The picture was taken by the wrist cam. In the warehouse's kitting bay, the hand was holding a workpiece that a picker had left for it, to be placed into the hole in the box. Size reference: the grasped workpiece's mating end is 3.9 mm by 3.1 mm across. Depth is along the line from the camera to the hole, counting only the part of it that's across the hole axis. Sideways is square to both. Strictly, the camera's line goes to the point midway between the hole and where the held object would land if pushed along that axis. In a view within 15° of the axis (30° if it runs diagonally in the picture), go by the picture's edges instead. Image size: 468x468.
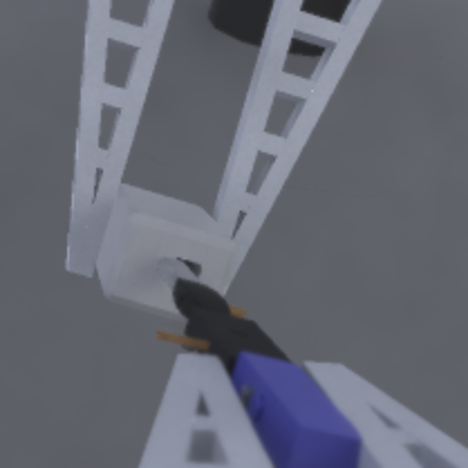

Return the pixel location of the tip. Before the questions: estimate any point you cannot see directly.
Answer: (170,265)
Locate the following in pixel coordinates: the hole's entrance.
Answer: (185,269)
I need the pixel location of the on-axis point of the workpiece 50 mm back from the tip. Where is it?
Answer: (270,390)
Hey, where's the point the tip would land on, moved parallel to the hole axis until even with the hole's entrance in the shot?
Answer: (169,263)
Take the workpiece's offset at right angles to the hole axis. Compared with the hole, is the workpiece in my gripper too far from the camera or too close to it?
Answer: It's too close to the camera.
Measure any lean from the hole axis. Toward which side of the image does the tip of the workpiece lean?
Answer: Left
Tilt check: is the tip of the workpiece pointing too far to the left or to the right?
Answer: left
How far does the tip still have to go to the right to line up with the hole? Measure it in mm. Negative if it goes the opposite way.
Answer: 1.7
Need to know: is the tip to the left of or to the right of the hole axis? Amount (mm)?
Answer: left, 1.7 mm
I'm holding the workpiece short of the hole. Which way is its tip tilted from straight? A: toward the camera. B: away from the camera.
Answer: A
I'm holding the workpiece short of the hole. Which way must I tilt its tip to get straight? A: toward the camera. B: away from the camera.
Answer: B
